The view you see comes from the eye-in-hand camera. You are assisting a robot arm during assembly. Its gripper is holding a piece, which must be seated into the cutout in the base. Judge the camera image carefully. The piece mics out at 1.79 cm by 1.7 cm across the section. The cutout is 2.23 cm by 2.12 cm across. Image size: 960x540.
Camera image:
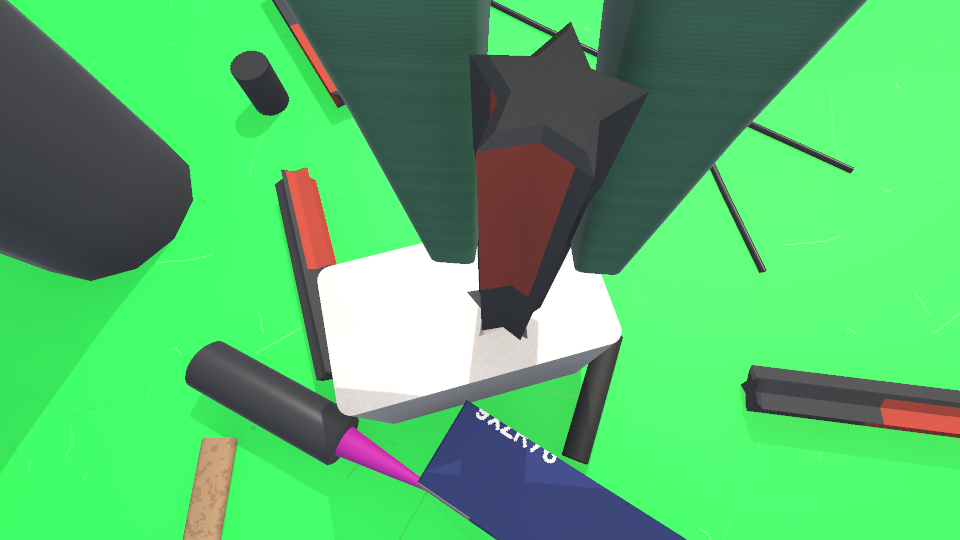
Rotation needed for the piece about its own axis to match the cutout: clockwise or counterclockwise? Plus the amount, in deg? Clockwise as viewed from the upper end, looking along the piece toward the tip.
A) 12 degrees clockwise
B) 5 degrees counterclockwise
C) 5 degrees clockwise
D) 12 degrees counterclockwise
D
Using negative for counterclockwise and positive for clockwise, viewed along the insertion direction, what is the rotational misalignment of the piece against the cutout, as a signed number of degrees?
+12°
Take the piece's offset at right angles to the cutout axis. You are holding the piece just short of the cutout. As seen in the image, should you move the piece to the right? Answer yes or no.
No
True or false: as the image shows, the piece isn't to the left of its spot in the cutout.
True
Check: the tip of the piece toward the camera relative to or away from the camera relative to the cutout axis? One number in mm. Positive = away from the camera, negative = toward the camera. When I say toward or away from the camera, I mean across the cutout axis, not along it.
-2.1
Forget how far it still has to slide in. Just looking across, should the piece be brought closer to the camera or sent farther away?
farther away
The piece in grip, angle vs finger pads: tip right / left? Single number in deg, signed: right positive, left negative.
-1
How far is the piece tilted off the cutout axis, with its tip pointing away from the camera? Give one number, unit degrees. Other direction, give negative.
2
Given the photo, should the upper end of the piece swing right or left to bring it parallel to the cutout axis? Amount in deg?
Left, 1 degree
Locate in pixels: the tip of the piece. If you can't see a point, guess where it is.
(507, 310)
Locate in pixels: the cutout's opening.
(504, 305)
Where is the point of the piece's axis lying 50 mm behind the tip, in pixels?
(519, 249)
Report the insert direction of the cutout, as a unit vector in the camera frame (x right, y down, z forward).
[0.01, 0.34, 0.94]
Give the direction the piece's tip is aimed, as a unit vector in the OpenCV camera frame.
[0.00, 0.30, 0.95]
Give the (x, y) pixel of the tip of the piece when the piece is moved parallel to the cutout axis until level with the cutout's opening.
(506, 312)
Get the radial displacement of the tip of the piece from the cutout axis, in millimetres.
2.3 mm
